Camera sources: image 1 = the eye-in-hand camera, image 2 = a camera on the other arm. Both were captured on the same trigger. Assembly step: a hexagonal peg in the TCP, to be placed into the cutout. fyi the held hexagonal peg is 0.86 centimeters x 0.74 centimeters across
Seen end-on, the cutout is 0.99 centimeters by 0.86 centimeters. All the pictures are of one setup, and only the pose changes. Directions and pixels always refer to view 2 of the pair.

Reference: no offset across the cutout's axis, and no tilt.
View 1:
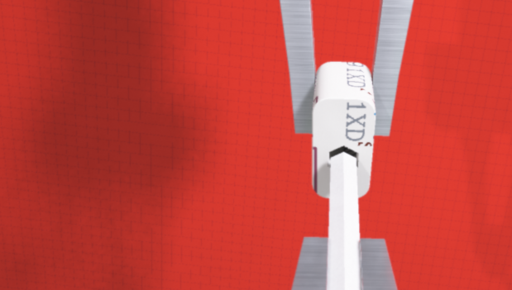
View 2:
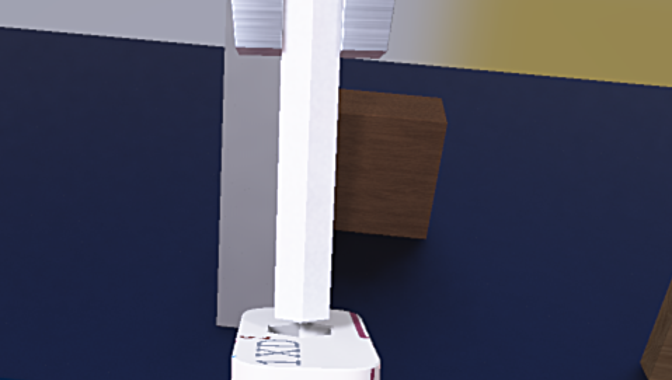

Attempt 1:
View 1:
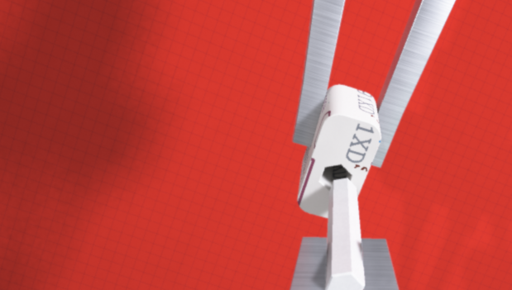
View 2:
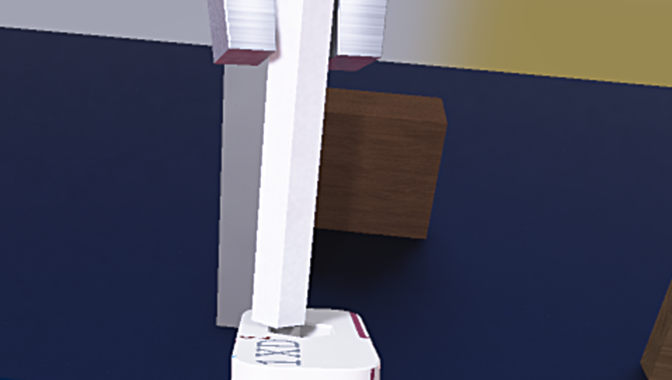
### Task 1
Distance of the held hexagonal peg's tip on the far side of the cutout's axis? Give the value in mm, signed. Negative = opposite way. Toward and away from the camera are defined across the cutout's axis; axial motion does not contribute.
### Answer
2.7

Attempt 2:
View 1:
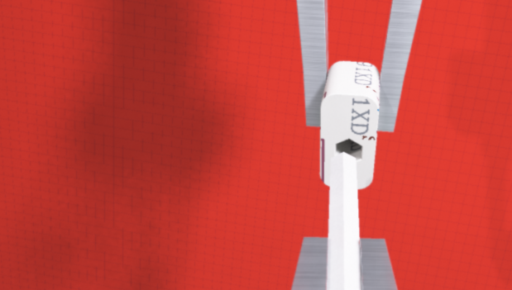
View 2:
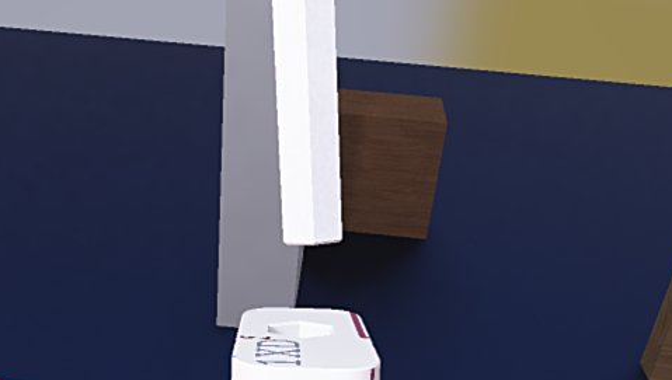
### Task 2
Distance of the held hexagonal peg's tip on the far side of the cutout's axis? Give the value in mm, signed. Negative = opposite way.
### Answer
-4.4
